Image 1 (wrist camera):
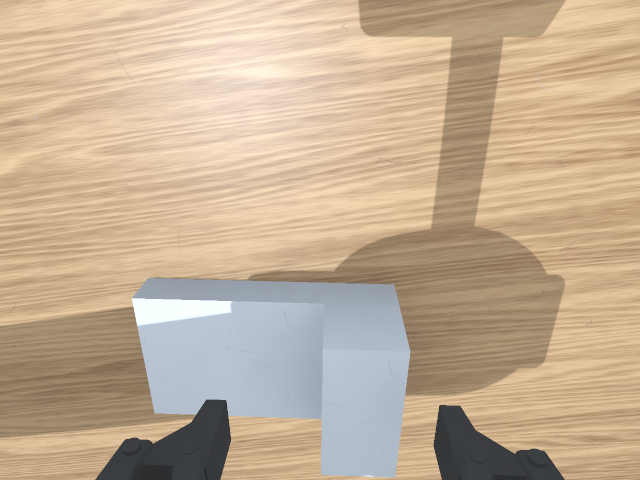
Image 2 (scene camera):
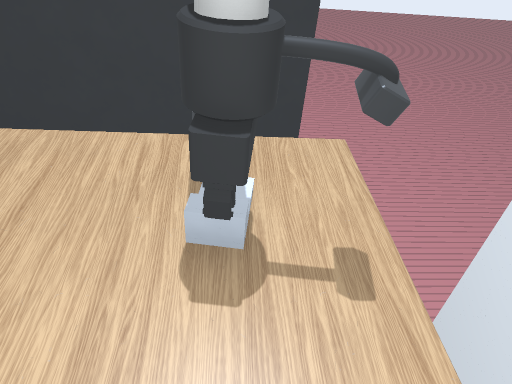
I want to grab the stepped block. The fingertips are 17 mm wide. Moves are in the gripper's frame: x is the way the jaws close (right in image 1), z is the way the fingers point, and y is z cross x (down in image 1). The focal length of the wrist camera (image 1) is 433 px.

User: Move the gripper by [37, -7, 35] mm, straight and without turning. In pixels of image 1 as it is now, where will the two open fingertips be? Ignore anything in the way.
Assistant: [345, 336] and [519, 339]

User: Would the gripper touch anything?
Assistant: Yes
